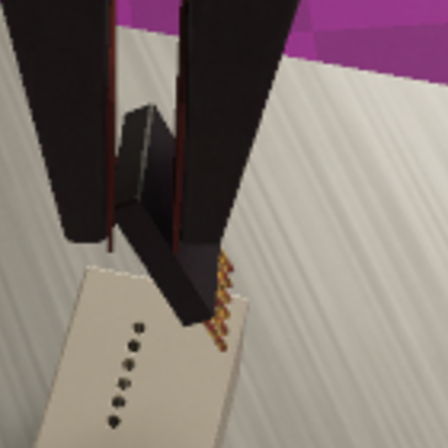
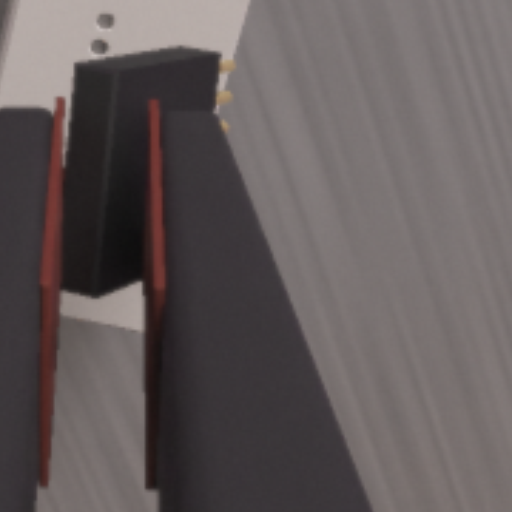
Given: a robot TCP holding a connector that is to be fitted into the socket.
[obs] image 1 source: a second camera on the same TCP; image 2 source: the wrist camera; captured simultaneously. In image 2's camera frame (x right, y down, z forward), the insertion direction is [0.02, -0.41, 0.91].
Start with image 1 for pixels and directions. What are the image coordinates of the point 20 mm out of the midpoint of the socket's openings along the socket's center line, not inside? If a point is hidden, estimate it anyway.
[126, 282]
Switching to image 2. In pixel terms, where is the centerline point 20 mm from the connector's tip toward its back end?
[103, 176]
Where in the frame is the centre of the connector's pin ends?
[221, 142]
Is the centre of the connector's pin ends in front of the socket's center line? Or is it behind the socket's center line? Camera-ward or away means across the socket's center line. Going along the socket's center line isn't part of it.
In front
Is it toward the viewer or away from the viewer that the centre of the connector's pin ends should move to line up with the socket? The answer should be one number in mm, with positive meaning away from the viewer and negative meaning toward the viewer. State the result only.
0.7
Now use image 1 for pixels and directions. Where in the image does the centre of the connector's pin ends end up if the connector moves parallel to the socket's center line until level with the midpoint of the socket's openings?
[221, 366]
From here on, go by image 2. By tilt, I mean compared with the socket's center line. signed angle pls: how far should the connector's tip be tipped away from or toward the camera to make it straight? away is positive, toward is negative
-20°
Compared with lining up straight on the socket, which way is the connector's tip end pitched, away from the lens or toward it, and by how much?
Away from the lens, 20°
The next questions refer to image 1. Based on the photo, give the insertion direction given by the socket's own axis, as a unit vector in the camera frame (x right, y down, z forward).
[0.03, 0.48, 0.88]
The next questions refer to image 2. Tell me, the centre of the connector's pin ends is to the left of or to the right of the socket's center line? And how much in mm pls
Right, 11.0 mm
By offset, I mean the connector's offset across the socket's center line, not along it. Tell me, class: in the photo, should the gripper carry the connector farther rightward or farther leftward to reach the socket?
It should carry it farther leftward.
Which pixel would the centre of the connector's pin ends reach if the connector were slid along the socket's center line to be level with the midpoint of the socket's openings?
[214, 75]
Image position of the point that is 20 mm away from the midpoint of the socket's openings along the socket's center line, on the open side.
[83, 197]
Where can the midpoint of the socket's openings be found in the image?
[89, 86]
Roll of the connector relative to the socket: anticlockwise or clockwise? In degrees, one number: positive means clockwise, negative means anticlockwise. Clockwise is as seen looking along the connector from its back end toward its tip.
-12
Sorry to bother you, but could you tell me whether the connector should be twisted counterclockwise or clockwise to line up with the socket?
Clockwise
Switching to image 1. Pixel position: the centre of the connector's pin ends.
[227, 308]
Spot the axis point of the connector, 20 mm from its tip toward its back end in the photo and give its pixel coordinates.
[143, 175]
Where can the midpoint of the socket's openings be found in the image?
[126, 374]
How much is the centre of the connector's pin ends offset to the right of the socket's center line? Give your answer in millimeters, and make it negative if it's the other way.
10.9
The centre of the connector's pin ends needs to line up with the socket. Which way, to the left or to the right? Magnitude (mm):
Left, 10.9 mm
